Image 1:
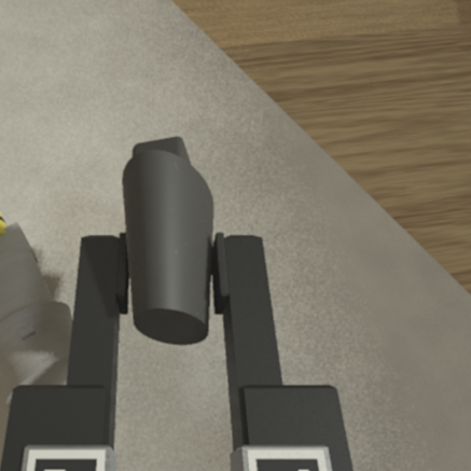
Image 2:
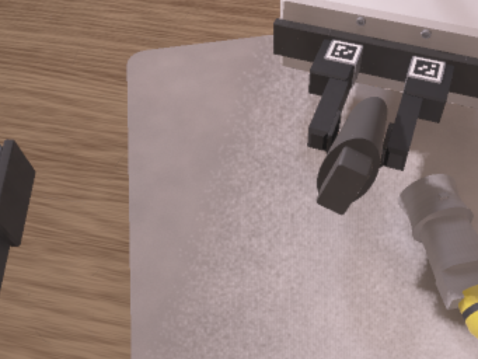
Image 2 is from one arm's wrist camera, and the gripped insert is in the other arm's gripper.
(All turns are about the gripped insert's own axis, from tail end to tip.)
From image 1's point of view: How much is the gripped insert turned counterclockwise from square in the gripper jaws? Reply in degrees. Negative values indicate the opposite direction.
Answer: 15.2

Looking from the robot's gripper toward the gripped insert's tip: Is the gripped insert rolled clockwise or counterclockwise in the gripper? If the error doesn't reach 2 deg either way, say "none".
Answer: counterclockwise
